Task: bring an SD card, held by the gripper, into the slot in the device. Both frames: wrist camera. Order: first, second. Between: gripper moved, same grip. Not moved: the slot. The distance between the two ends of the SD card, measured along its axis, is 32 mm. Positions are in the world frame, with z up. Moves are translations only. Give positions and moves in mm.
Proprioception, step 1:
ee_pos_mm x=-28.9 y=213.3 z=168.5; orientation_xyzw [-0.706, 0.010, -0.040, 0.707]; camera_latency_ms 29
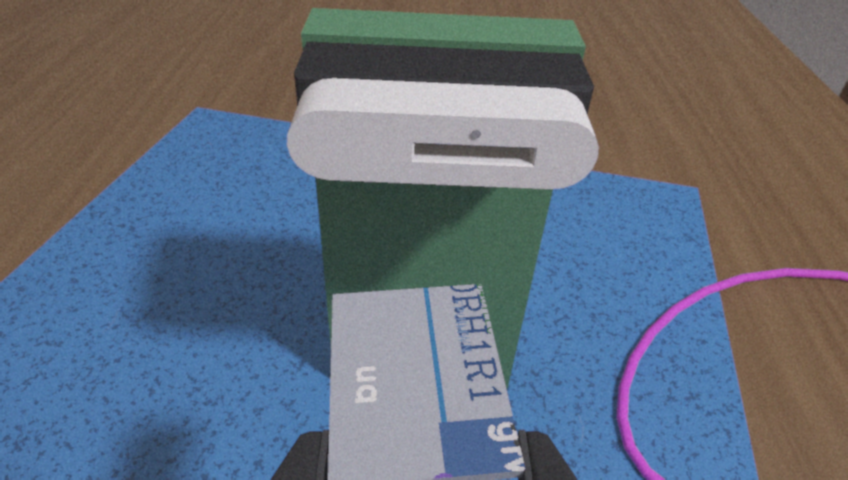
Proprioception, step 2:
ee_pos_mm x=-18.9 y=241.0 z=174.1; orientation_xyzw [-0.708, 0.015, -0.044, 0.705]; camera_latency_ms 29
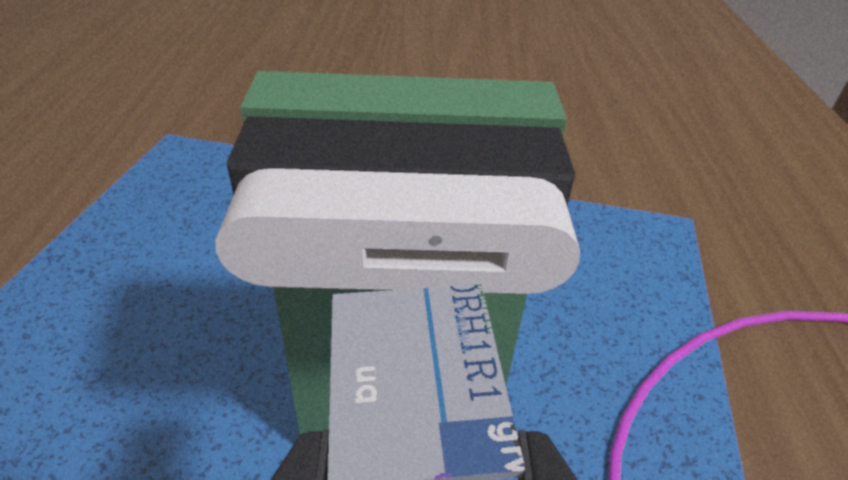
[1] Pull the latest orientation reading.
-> [-0.708, 0.015, -0.044, 0.705]

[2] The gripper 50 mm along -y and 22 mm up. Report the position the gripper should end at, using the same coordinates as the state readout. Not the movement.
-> x=-18.9 y=191.0 z=196.1

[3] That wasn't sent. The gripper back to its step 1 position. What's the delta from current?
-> x=-10.0 y=-27.7 z=-5.6
